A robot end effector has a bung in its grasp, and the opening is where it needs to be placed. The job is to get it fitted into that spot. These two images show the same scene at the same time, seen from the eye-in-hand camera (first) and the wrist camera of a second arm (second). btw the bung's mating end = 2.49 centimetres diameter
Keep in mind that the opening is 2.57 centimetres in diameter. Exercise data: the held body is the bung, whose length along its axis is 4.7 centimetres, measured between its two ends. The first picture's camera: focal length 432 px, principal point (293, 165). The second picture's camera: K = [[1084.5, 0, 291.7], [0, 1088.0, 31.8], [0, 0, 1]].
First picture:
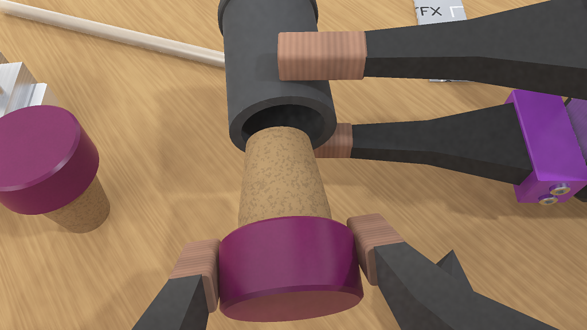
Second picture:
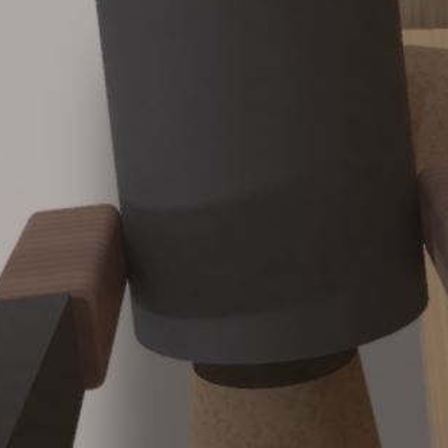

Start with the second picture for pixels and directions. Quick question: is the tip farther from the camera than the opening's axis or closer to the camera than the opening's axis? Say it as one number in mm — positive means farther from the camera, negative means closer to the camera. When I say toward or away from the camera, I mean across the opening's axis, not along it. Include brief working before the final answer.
The second picture: tip at (275, 353), opening at (281, 309)
The first picture: tip at (278, 144), opening at (283, 130)
Let g be the gap along the axis, d the offset away from the second picture's camera, and s the offset to the right in the second picture
s ≈ -1.3 mm
In the second picture it looks 4.8 mm out along the axis: 0.95 g - 0.3 d = 4.8
In the first picture it looks -2.1 mm across the axis (right is positive): -1.0 d - 0.03 s = -2.1
Solving: g = 5.7 mm, d = 2.1 mm
Answer: 2.1
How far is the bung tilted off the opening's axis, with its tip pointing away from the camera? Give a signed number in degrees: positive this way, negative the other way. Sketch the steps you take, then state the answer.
Tip at (275, 353)
10 mm back along its center line: (284, 438)
If it were straight, that would be at (284, 439)
The difference has a component of 1.2 px farther from the camera
At about 3.72 px/mm, that's 1.2 / 3.72 = 0.3 mm
Its rear end leans asin(0.3 / 10) = 2° that way, so its tip points closer to the camera
Answer: -2
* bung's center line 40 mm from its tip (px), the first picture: (290, 280)
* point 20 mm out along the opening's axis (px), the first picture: (291, 189)
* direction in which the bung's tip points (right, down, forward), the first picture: [-0.09, -0.87, 0.49]
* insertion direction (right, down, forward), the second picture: [-0.11, -0.99, -0.06]
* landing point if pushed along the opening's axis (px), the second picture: (269, 304)
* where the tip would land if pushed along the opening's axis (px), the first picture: (276, 129)
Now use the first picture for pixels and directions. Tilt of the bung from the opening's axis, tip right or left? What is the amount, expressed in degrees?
right, 2°
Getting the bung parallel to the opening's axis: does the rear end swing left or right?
right
